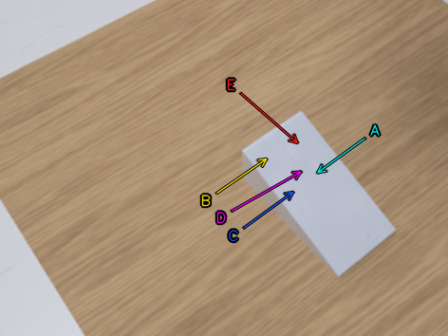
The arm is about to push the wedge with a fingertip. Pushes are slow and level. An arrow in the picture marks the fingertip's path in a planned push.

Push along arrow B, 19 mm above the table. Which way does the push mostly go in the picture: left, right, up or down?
right

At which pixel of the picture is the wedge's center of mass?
[305, 182]

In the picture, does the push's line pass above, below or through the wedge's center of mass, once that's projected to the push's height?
Above it

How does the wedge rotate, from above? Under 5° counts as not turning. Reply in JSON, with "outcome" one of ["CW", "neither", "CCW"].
{"outcome": "CW"}
